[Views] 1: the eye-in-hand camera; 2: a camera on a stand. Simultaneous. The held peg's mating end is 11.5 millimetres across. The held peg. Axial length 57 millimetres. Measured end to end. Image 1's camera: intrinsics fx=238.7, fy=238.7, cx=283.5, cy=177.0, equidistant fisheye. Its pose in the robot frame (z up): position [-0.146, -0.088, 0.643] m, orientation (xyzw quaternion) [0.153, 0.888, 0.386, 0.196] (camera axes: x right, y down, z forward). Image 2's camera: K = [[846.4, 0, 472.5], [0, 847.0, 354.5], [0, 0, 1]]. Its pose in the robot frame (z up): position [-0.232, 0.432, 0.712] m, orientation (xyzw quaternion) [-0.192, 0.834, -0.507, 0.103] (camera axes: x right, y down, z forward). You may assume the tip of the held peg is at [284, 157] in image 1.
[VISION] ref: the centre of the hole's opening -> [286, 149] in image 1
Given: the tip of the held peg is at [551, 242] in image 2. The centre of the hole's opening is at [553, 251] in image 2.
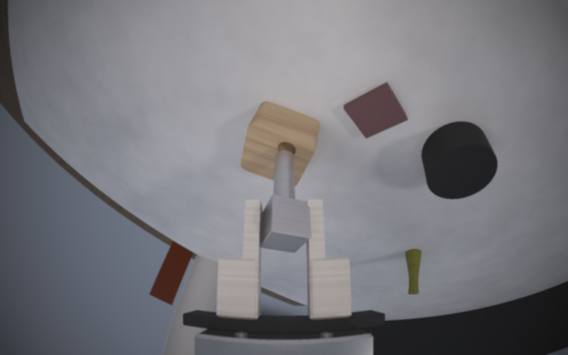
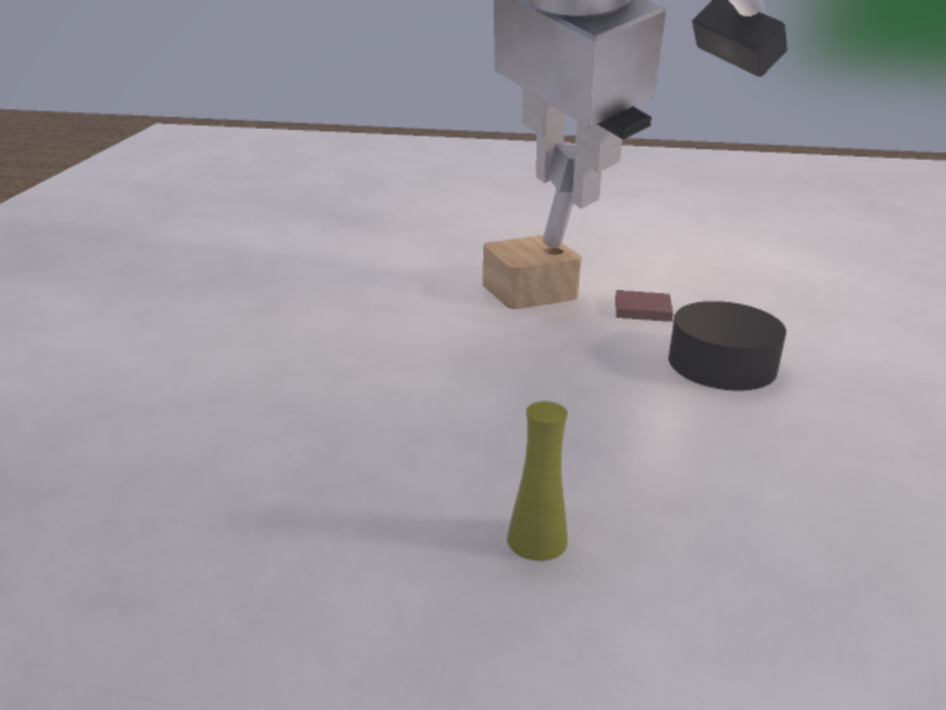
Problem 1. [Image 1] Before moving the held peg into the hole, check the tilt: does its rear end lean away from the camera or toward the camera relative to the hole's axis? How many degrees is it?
5° toward

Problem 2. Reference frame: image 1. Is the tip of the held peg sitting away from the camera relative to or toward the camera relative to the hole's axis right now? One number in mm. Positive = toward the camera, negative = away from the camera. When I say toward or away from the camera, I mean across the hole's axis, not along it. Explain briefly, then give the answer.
Image 1: tip at [284, 157], hole at [286, 149]
Image 2: tip at [551, 242], hole at [553, 251]
Let g be the gap along the axis, d the offset away from image 1's camera, and s the offset to the right in image 1
s ≈ 0.2 mm
In image 1 it looks 5.1 mm out along the axis: 0.7 g + 0.71 d = 5.1
In image 2 it looks 4.8 mm out along the axis: 0.94 g - 0.19 d - 0.3 s = 4.8
Solving: g = 5.5 mm, d = 1.7 mm
Answer: -1.7

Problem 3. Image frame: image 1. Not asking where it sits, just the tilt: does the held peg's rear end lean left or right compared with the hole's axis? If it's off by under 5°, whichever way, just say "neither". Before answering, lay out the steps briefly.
Tip at [284, 157]
50 mm back along its center line: [284, 230]
If it were straight, that would be at [260, 229]
The difference has a component of 22.8 px right
At about 2.09 px/mm, that's 22.8 / 2.09 = 10.9 mm
Its rear end leans asin(10.9 / 50) = 13° that way, so its tip points left
Answer: Right
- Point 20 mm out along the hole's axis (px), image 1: [278, 173]
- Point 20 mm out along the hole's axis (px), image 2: [555, 217]
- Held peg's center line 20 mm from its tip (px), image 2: [560, 211]
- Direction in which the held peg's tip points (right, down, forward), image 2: [-0.19, 0.78, 0.59]
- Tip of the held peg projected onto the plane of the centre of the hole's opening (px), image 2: [551, 251]
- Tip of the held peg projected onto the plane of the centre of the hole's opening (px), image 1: [286, 151]

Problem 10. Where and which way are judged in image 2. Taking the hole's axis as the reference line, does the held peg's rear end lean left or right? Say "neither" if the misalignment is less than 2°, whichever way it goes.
Right

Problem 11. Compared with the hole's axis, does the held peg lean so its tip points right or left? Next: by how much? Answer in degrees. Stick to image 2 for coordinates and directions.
10° left
